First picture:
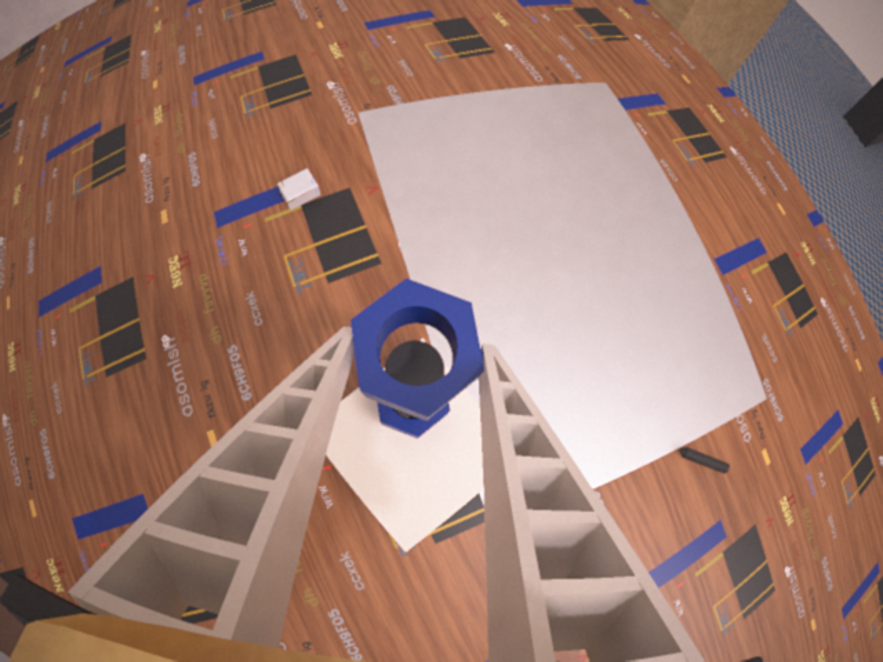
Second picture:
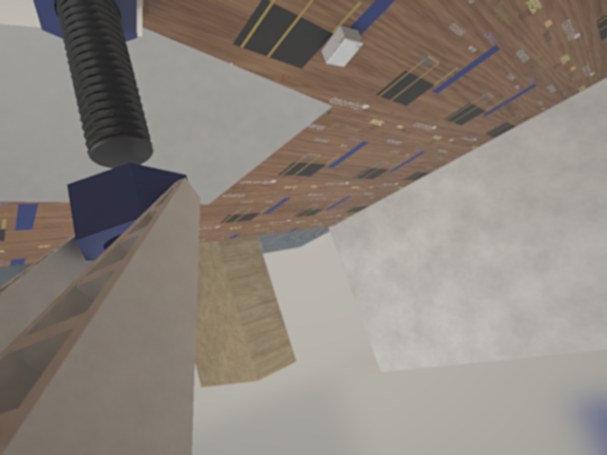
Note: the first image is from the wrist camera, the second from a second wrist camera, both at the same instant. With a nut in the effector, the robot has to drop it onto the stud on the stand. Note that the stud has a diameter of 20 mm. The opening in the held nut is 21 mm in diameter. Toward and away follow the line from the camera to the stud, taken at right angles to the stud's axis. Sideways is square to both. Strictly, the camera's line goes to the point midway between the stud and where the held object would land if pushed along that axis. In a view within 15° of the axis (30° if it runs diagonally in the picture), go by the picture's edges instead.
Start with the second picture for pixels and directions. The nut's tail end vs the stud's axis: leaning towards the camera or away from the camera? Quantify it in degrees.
towards, 2 degrees
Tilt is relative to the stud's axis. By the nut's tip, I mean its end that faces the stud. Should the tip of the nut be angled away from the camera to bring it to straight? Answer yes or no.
no
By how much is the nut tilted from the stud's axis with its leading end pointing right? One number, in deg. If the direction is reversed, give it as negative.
1
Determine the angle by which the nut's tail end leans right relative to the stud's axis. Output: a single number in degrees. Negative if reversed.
-1
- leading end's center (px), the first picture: (416, 358)
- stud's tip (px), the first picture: (415, 368)
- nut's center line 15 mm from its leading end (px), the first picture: (416, 346)
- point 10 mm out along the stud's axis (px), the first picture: (415, 361)
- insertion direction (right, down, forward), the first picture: [-0.08, 0.29, 0.95]
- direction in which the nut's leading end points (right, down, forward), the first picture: [-0.06, 0.25, 0.97]
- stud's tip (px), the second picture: (122, 155)
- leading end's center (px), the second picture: (131, 192)
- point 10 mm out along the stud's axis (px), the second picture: (129, 182)
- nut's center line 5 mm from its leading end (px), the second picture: (134, 206)
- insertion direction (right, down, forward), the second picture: [-0.32, -0.93, 0.21]
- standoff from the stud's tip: 13.7 mm
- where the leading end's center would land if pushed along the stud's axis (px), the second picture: (123, 155)
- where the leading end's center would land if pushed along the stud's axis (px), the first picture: (415, 368)
